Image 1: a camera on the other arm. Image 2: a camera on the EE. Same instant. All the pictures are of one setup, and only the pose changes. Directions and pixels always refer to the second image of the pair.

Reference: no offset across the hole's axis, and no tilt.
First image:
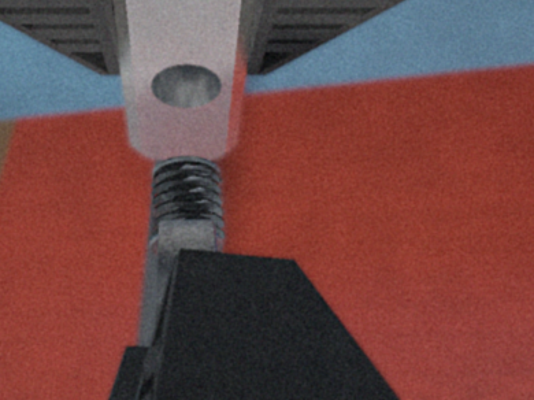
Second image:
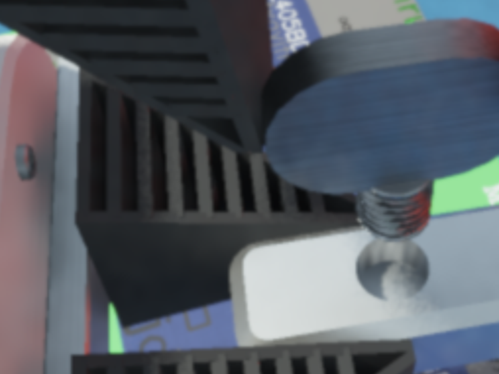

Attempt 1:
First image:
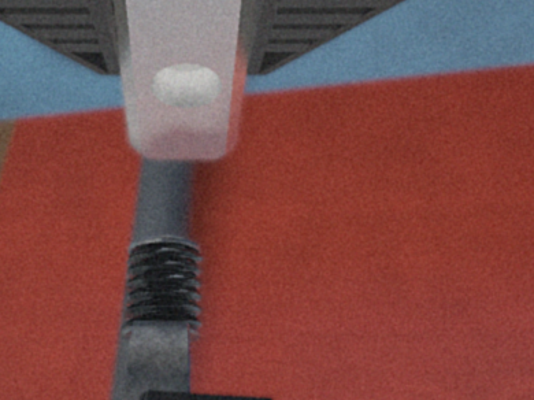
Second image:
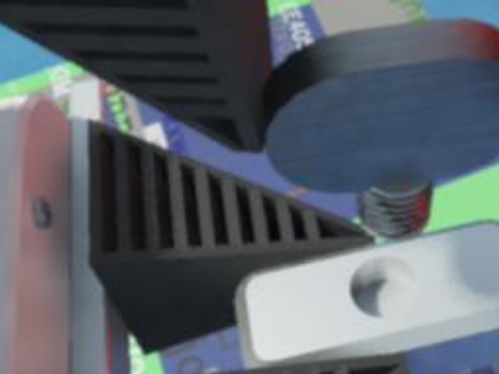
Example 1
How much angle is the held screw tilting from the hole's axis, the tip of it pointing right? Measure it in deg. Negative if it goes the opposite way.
-4

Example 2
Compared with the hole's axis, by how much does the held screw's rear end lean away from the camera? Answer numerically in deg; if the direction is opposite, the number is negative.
-1

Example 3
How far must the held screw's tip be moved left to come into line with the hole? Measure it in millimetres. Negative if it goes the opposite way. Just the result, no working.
2.8
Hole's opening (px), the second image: (383, 286)
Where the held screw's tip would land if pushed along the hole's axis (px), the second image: (403, 298)
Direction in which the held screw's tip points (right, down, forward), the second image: [0.00, 0.58, 0.81]

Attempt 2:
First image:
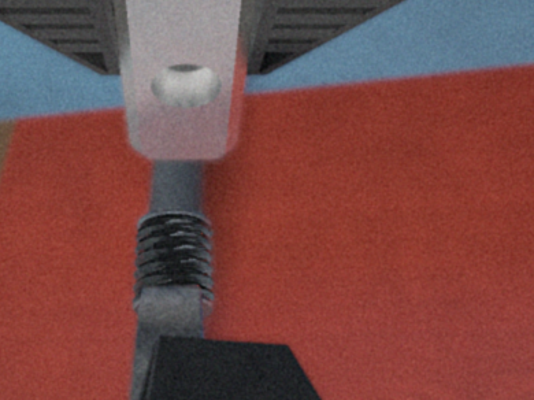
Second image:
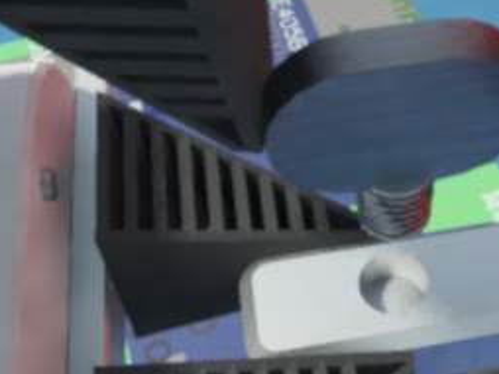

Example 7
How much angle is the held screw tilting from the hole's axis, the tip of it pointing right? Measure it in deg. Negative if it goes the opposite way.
0

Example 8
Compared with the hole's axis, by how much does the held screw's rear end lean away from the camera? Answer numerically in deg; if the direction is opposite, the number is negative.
0

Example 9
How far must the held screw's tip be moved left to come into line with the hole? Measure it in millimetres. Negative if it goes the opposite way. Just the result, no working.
-0.2
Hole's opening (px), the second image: (393, 282)
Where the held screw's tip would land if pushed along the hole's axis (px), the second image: (391, 292)
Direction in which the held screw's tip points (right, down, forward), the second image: [0.00, 0.58, 0.81]

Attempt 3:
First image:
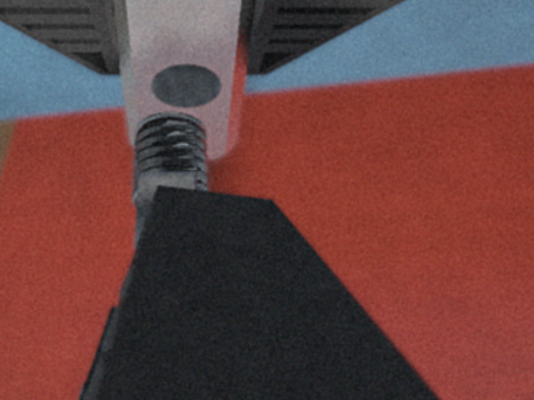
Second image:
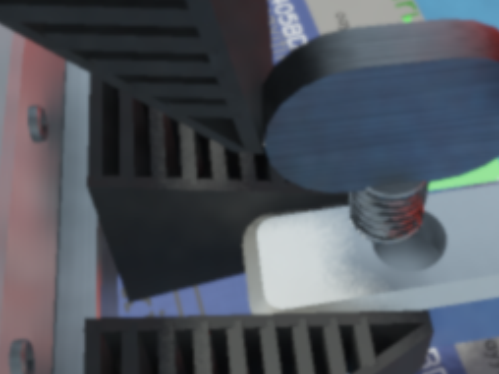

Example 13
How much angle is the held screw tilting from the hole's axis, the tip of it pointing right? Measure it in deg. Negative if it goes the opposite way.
-2

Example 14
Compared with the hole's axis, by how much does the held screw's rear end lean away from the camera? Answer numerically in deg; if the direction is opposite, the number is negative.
1

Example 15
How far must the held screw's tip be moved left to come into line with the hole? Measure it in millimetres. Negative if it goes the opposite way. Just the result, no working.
-3.4
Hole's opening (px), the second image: (409, 238)
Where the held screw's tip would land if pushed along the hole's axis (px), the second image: (383, 255)
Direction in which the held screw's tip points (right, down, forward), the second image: [-0.05, 0.60, 0.80]
